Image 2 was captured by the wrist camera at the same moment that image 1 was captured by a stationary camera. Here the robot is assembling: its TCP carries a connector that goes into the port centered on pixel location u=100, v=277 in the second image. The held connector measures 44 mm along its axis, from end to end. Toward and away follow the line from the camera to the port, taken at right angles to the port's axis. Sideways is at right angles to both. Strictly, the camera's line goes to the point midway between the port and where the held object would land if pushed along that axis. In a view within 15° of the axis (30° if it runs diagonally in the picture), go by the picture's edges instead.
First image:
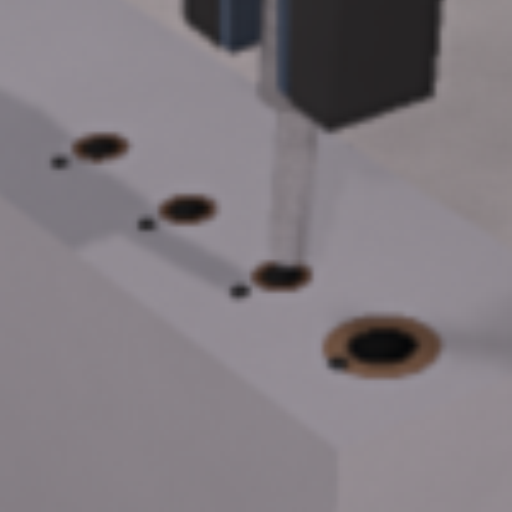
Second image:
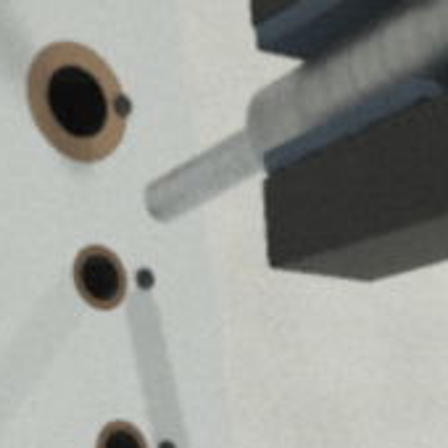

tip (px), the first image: (288, 257)
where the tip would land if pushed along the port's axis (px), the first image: (287, 308)
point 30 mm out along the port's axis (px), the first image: (285, 6)
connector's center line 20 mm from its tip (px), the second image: (300, 123)
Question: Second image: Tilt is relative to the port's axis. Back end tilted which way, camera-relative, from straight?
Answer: Toward the camera.
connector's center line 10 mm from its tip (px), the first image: (294, 167)
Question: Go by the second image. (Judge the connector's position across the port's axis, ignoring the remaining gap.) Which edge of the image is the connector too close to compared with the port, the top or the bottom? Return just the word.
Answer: top
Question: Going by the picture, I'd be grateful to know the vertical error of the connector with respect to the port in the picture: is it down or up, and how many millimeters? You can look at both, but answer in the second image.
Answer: Up, 3.6 mm
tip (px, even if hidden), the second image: (158, 203)
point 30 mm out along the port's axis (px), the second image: (324, 173)
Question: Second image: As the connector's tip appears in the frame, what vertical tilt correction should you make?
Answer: Tip tilted up
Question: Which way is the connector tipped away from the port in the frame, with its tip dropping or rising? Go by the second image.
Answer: dropping
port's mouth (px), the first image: (281, 276)
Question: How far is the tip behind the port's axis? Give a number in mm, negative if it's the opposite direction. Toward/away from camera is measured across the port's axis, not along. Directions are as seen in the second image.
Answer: 4.7
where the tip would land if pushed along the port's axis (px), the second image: (119, 223)
